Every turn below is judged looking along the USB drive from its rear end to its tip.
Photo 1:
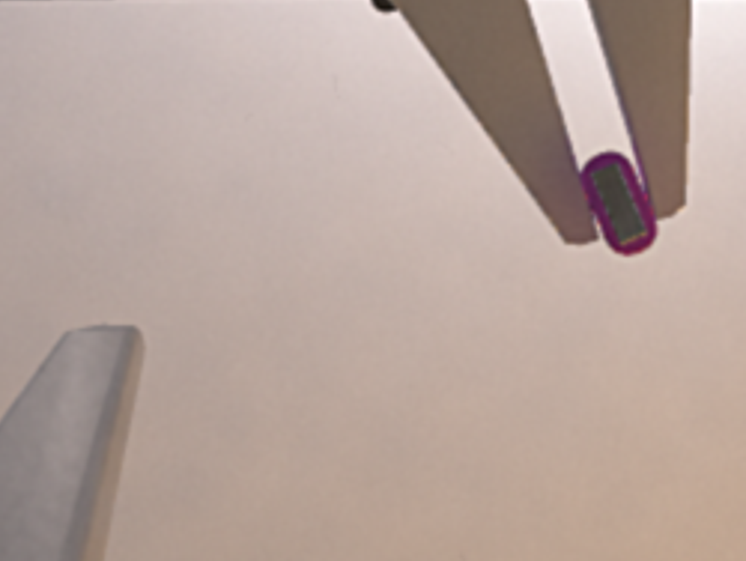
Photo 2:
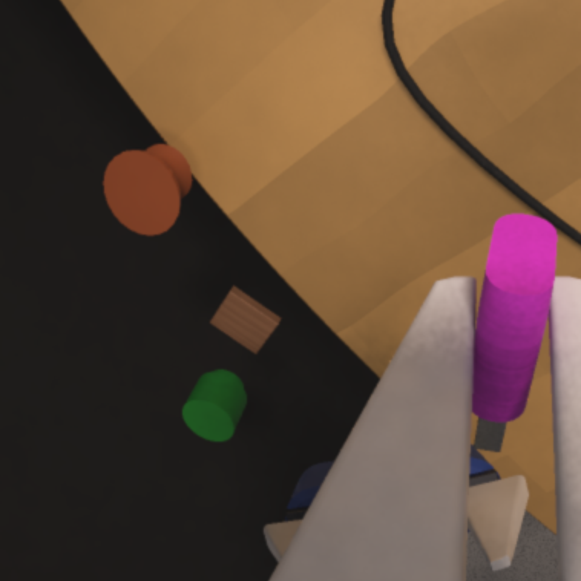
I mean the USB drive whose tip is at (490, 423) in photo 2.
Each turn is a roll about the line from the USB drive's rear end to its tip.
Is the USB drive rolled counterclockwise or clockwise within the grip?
clockwise
